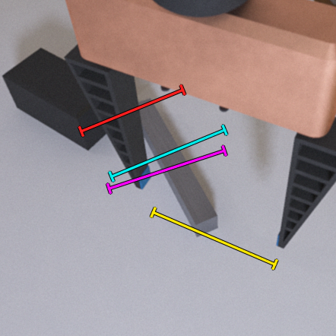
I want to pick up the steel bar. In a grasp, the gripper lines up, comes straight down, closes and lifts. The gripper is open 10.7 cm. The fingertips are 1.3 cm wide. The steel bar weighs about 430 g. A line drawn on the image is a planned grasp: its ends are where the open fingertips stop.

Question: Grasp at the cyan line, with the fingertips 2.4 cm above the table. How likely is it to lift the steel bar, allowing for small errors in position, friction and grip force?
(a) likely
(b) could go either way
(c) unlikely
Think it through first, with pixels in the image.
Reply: Open fingertips: (111, 176) and (224, 130)
Way in: clear.
Between the pads: nothing. They close 0.4 cm short of it.
Answer: c
